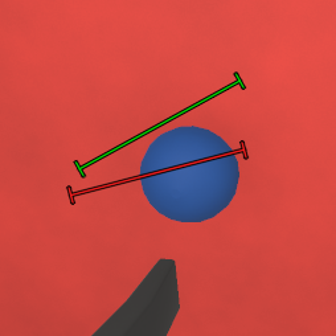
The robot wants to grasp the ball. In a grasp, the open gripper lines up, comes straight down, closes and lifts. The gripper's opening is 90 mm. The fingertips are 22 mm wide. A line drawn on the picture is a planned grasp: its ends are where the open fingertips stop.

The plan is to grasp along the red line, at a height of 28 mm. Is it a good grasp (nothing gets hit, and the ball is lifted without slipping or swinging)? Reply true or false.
true
